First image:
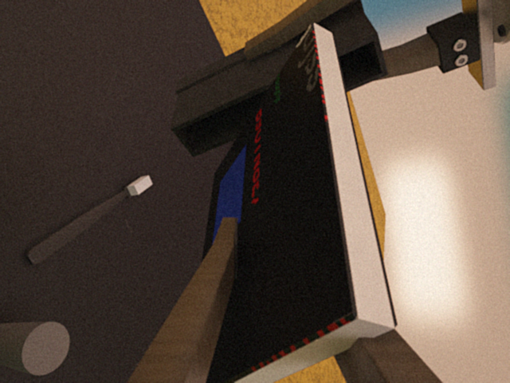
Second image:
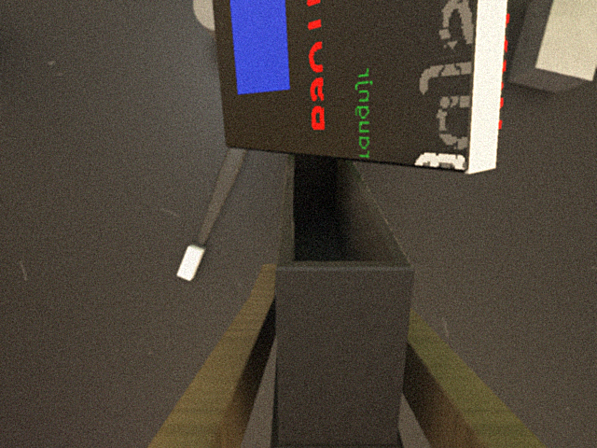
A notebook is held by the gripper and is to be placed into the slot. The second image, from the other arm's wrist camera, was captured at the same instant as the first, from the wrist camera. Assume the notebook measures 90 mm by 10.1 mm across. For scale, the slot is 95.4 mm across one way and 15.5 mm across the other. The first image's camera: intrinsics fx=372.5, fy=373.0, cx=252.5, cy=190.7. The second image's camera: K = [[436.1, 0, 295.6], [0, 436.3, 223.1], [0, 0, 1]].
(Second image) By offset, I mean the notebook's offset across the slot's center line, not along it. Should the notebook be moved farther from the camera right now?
No
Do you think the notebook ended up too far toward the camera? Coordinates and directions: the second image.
No
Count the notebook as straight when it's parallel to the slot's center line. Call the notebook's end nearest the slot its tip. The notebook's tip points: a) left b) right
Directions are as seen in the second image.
b
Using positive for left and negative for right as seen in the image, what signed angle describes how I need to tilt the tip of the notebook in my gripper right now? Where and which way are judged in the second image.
3.3°
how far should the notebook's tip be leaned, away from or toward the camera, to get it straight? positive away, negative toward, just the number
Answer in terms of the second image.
+4.8°
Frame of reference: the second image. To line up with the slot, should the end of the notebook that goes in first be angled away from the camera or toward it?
away
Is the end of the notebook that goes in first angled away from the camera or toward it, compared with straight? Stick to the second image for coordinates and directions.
toward
